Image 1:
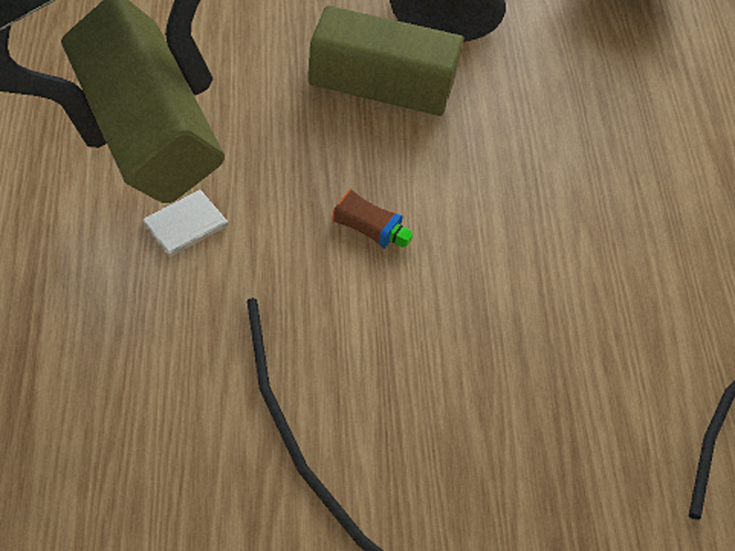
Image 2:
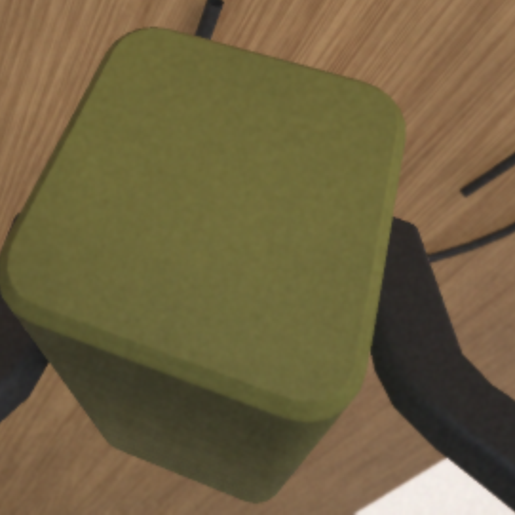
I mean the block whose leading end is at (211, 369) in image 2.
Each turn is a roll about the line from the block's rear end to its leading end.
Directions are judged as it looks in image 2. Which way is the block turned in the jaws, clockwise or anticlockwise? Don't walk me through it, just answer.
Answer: Clockwise
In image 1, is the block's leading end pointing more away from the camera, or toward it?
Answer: Toward
